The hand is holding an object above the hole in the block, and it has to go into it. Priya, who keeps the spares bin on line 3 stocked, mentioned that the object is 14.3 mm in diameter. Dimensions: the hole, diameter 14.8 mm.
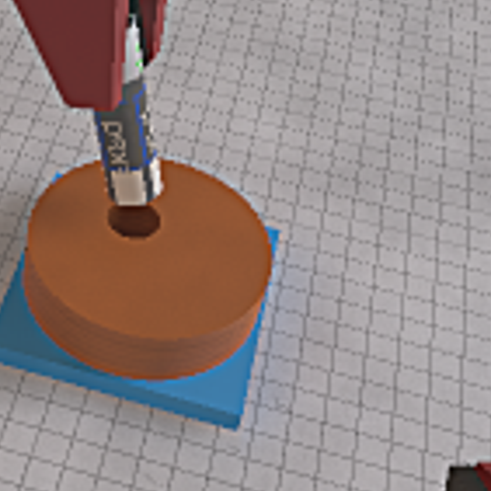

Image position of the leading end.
(134, 190)
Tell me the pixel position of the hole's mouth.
(133, 218)
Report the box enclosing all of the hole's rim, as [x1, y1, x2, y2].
[106, 199, 160, 238]
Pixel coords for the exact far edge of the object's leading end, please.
(138, 175)
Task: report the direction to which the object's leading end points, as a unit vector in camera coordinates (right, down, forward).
[0.20, 0.79, 0.58]
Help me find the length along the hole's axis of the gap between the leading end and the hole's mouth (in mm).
10 mm
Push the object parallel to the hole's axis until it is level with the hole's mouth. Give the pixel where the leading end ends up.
(130, 217)
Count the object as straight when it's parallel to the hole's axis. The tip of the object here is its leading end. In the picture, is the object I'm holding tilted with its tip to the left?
No
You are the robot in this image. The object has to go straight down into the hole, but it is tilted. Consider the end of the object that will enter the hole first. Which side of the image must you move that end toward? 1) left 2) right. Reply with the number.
1
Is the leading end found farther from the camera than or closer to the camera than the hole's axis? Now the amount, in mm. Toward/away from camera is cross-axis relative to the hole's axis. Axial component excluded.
0 mm
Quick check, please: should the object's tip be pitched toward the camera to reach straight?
No
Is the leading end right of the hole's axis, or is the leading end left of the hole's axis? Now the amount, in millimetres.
left, 1 mm
